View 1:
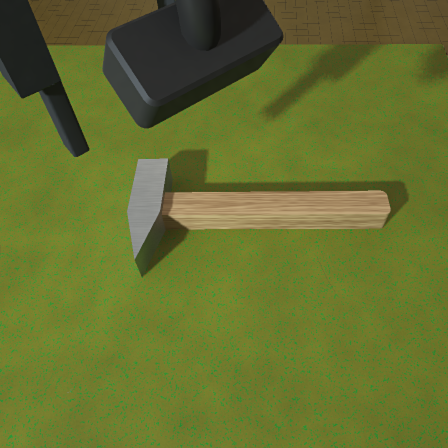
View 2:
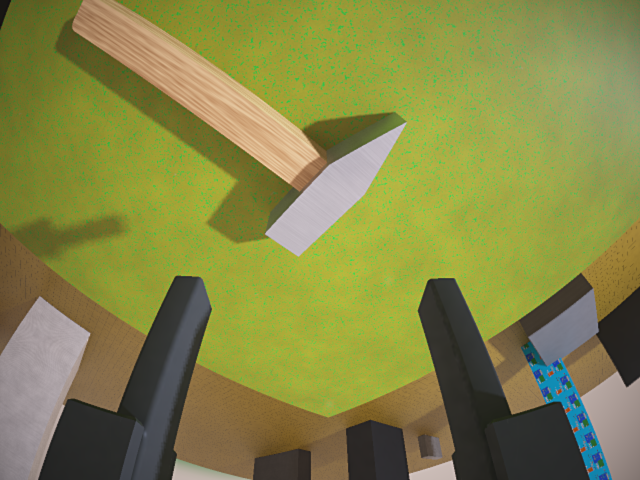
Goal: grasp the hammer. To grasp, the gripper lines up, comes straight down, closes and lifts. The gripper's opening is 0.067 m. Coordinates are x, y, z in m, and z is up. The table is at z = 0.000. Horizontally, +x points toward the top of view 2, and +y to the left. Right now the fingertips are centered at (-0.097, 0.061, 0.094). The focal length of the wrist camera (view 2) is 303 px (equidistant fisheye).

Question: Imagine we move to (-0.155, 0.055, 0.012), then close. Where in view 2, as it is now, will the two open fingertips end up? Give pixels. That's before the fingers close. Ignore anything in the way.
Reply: (273, 265) and (378, 265)

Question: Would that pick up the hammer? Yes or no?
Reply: No
